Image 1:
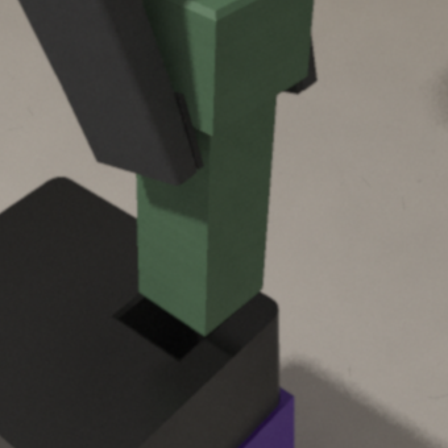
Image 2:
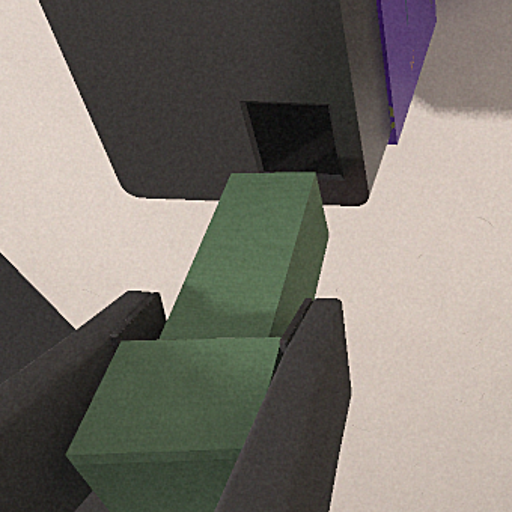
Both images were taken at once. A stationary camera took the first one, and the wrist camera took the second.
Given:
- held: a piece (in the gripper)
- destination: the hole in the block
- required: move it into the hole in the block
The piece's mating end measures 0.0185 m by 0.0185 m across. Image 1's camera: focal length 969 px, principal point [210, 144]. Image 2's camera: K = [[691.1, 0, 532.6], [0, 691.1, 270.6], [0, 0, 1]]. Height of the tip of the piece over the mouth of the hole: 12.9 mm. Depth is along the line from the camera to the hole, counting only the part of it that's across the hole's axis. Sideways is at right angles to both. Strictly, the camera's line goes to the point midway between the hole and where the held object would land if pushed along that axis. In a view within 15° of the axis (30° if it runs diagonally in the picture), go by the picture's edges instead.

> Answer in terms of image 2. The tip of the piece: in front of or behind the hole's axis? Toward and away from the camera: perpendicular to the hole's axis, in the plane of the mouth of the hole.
Behind

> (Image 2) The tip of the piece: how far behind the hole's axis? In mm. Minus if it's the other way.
8.1
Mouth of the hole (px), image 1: [177, 310]
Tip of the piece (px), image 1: [201, 291]
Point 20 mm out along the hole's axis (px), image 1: [170, 246]
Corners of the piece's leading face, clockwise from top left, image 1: [139, 293], [198, 250], [262, 289], [204, 337]
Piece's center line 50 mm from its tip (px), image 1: [205, 92]
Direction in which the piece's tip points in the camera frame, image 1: [-0.02, 0.81, 0.58]
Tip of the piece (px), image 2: [282, 204]
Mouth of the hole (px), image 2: [293, 142]
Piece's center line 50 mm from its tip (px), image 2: [227, 373]
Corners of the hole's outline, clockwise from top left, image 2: [244, 104], [327, 107], [339, 177], [263, 174]
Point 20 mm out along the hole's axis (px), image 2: [268, 190]
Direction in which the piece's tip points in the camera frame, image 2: [-0.06, -0.69, 0.73]
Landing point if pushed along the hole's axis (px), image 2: [297, 173]
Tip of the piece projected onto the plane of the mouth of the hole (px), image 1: [204, 332]

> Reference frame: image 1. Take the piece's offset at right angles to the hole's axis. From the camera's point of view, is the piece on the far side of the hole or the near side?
The near side

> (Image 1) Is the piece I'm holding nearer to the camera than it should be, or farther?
It's nearer than it should be.
